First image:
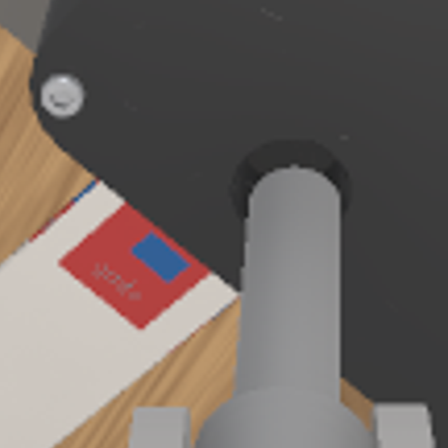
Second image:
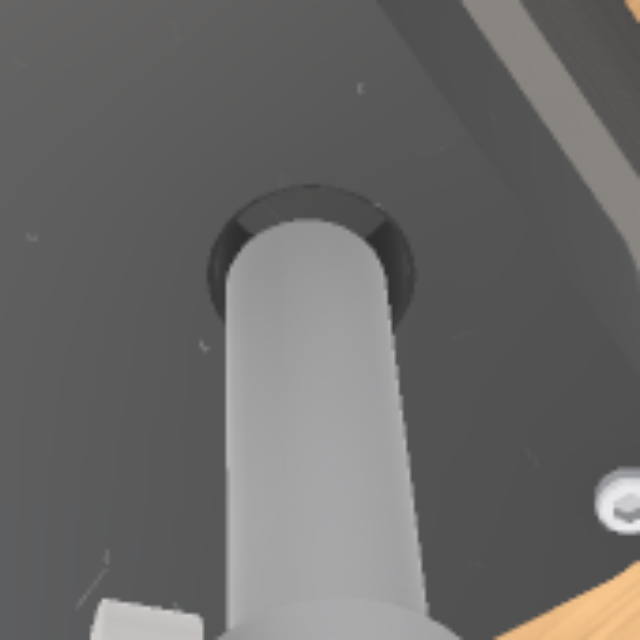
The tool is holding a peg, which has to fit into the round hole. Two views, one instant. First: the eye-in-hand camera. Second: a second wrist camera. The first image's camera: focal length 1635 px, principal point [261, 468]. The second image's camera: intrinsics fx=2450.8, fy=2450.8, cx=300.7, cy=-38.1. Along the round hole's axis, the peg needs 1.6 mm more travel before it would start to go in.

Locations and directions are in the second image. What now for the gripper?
It's lined up and straight, so slide it straight in.

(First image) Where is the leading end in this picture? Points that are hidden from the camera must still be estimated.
[295, 202]

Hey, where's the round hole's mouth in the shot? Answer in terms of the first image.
[290, 192]

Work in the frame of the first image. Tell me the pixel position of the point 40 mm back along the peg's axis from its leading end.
[285, 426]

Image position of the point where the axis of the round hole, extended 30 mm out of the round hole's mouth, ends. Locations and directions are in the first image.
[291, 342]

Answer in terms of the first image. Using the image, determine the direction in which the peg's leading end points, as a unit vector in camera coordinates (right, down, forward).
[0.04, -0.66, 0.75]

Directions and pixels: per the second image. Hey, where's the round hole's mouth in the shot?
[311, 276]

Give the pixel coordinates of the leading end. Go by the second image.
[305, 283]

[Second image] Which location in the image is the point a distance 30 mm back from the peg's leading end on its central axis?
[323, 561]

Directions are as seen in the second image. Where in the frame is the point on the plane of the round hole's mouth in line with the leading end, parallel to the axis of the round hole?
[305, 270]

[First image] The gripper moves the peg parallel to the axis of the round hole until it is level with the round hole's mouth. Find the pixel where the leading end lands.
[295, 195]
